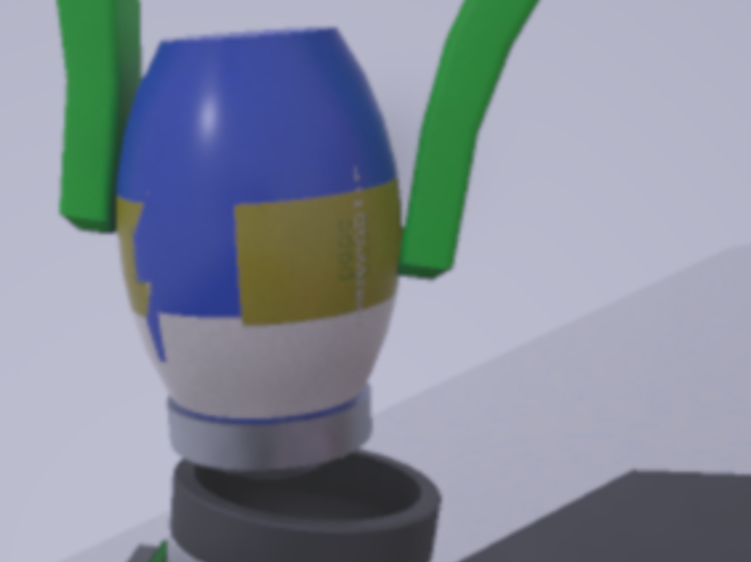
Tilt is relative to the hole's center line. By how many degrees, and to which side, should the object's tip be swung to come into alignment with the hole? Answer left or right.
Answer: 8 degrees, left
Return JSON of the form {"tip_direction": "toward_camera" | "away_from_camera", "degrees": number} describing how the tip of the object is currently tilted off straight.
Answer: {"tip_direction": "away_from_camera", "degrees": 2}
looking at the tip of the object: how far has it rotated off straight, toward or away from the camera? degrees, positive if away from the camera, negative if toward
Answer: +2°
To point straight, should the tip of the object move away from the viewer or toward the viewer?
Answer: toward
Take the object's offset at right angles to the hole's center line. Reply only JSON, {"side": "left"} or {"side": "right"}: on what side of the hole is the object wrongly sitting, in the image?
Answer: {"side": "left"}
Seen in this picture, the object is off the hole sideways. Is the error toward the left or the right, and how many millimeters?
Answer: Toward the left, 5.1 mm
